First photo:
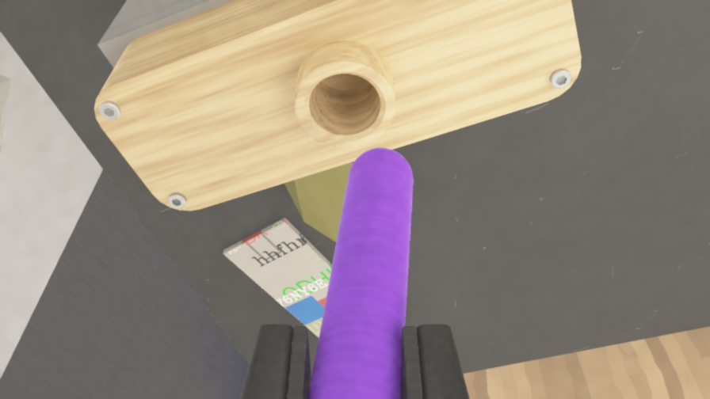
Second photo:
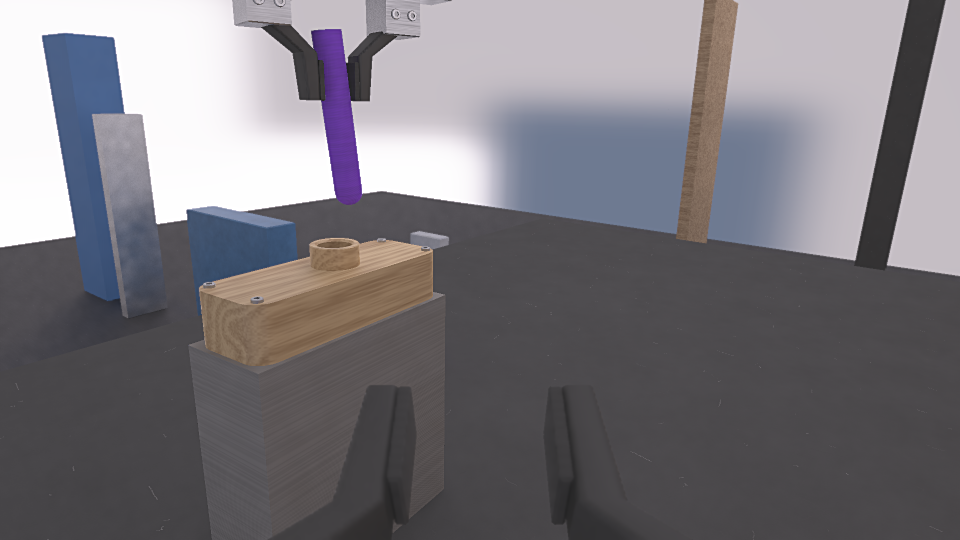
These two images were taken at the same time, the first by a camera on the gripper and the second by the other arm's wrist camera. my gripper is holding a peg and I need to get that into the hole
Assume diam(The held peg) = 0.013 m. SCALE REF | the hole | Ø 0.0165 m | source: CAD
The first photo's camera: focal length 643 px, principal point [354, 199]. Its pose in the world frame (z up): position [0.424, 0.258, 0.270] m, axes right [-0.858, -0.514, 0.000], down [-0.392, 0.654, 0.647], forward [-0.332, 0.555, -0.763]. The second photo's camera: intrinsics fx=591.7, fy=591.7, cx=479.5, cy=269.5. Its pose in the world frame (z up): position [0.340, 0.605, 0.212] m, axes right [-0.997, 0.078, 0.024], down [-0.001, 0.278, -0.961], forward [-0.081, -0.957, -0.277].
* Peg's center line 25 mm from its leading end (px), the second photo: [343, 151]
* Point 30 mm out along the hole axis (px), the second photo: [331, 180]
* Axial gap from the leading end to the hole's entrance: 18.2 mm
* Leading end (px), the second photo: [350, 204]
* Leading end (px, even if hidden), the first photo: [382, 161]
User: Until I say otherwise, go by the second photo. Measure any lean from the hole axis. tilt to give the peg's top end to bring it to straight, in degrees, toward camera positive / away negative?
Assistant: -2°
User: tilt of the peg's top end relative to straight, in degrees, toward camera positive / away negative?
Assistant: +2°
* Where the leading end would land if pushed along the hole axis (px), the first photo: [380, 113]
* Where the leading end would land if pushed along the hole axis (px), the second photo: [351, 241]
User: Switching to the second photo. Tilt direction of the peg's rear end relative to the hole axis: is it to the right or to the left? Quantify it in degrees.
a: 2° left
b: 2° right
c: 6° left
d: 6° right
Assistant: c
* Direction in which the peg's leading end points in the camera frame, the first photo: [0.10, -0.64, 0.76]
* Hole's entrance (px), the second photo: [334, 243]
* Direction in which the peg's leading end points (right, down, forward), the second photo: [0.06, 0.94, 0.33]
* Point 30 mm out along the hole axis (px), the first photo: [342, 192]
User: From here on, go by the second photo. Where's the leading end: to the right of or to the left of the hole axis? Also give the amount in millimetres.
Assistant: 8.1 mm right
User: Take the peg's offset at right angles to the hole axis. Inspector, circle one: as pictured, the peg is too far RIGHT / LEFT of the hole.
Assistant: Right
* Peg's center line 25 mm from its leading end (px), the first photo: [372, 244]
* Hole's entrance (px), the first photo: [344, 108]
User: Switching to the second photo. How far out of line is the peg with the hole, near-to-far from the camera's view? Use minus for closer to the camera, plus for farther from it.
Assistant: +1.8 mm
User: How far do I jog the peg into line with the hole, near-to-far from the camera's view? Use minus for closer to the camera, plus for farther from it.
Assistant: -1.8 mm
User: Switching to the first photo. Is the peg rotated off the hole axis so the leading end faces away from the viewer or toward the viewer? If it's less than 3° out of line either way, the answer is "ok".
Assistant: ok
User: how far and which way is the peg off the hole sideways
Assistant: 8.1 mm right
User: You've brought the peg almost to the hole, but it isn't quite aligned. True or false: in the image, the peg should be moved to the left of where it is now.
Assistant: True
